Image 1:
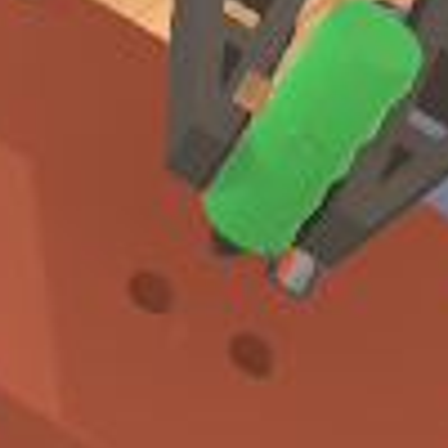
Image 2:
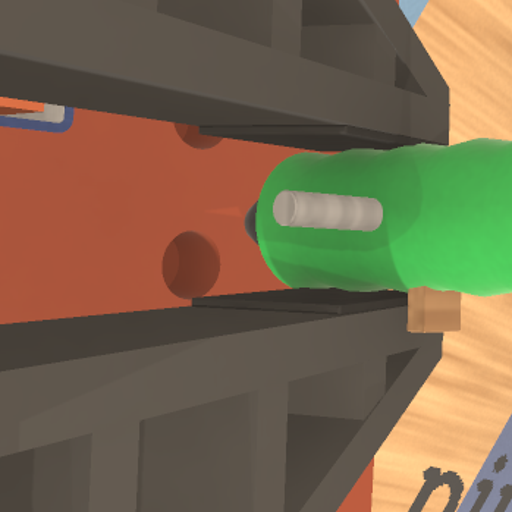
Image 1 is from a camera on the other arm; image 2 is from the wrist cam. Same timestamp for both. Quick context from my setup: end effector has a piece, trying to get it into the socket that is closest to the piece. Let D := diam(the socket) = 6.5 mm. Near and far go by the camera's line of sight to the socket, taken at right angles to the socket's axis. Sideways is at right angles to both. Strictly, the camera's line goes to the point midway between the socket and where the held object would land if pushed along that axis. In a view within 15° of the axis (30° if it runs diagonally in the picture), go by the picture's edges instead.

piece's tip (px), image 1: [222, 247]
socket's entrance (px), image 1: [151, 291]
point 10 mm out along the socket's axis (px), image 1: [185, 239]
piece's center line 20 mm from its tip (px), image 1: [305, 134]
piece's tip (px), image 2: [259, 222]
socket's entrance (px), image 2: [191, 265]
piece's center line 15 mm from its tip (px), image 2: [381, 219]
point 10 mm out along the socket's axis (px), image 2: [259, 269]
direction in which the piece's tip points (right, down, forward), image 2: [-0.79, 0.05, 0.61]
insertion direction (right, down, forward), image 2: [-0.78, 0.01, 0.63]
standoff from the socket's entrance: 10.9 mm
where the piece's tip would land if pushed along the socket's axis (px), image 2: [185, 220]
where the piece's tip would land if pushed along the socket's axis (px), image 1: [184, 304]

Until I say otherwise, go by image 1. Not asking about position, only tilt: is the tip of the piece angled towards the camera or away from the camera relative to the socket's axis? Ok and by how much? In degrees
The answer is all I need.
1 degree away

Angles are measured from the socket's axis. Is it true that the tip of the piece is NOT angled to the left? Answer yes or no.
no

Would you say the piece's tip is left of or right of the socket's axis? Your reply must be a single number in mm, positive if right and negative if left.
4.1

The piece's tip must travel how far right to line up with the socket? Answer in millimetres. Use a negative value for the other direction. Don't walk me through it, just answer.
-4.1

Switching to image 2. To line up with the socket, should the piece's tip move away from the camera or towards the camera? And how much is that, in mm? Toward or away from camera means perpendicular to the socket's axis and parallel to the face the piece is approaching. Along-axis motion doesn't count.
1.1 mm away

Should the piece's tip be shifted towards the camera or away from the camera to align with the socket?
away
